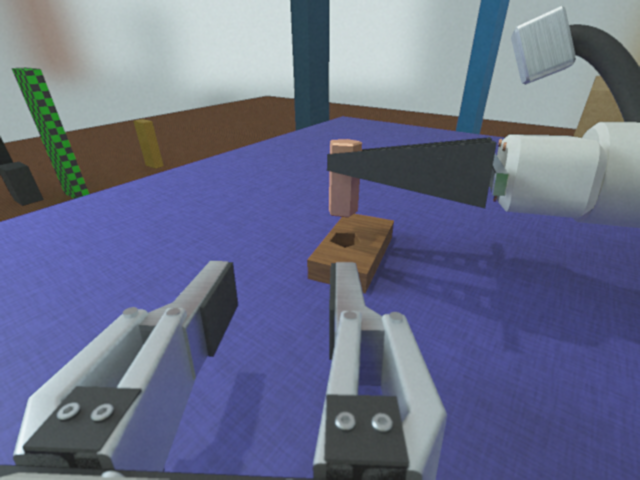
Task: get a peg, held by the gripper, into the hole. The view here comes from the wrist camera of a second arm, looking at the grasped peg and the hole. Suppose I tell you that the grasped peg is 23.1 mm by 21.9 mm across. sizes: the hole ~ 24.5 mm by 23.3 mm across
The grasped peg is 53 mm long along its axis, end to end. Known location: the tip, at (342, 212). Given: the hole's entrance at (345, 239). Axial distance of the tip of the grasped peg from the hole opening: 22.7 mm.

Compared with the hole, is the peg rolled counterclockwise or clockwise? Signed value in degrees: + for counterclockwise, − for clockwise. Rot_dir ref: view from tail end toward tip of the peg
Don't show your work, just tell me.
27

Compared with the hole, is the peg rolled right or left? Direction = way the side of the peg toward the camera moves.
right

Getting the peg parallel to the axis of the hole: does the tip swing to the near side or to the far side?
far side

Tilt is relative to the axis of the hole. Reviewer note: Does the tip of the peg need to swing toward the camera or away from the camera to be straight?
The tip needs to swing 6° away from the camera.

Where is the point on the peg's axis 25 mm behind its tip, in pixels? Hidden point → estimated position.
(343, 180)

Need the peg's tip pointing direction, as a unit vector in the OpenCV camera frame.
[-0.01, 0.91, 0.42]

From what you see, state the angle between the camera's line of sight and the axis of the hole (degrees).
59

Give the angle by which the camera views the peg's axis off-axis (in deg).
70

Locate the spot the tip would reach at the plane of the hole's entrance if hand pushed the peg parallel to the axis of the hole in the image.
(341, 238)

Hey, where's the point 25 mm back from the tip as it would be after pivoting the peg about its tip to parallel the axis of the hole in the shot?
(343, 181)

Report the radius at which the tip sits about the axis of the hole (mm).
3.2
